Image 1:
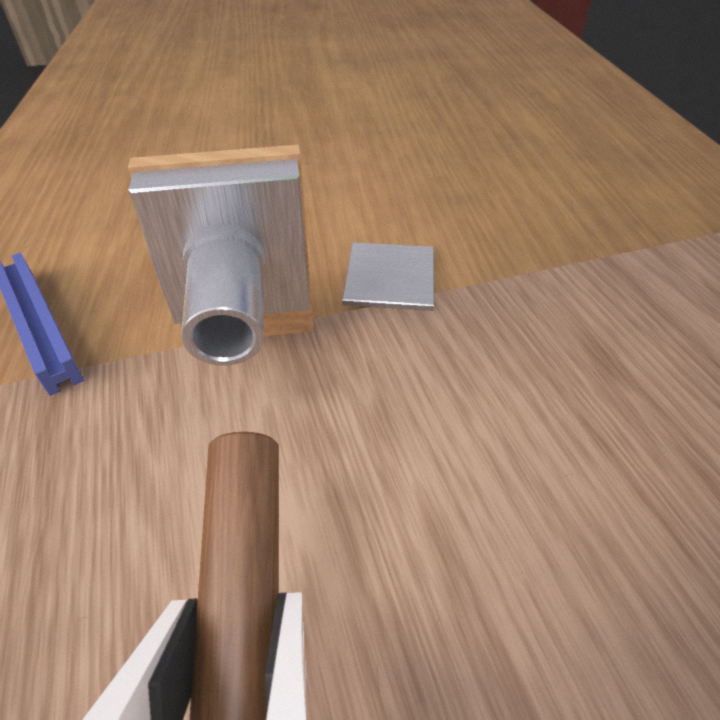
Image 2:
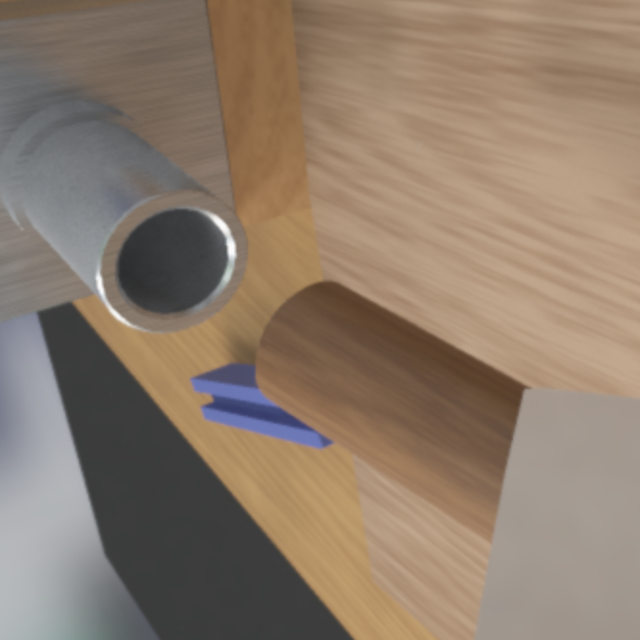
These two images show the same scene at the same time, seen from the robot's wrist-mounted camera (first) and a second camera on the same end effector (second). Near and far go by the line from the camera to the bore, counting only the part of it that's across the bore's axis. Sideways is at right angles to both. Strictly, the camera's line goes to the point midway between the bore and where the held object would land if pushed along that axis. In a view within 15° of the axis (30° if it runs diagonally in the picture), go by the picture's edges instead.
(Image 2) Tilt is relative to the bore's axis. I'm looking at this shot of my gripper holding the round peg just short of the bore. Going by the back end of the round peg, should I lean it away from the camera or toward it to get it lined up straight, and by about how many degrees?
Toward the camera, 11°
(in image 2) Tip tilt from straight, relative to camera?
11° toward the camera.
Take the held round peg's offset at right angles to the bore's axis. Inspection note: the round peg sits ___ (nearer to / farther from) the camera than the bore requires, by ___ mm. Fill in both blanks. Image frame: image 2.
Nearer to, 4.6 mm
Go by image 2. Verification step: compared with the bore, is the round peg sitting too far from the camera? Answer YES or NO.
NO
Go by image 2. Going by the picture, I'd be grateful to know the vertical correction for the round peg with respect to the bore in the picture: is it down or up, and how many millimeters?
Down, 4.3 mm
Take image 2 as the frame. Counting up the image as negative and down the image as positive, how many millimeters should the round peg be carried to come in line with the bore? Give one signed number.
+4.3 mm
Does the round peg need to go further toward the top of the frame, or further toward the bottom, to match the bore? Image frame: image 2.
Further toward the bottom
